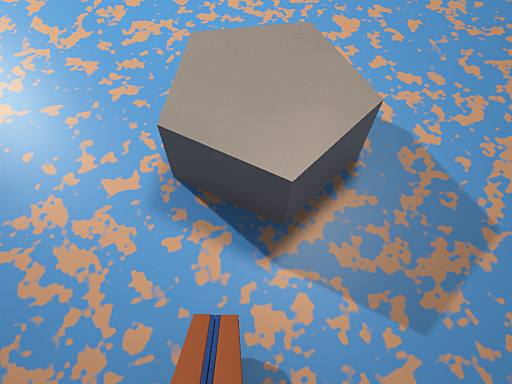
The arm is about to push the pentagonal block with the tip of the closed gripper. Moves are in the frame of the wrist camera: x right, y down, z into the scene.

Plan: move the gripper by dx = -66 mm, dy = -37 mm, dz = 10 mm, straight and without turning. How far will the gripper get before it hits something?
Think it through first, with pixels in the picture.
Path of the gripper's tip: [216, 327] to [30, 210]
Height above the table: 8 mm to 17 mm
Nothing is in the way.
Answer: All the way
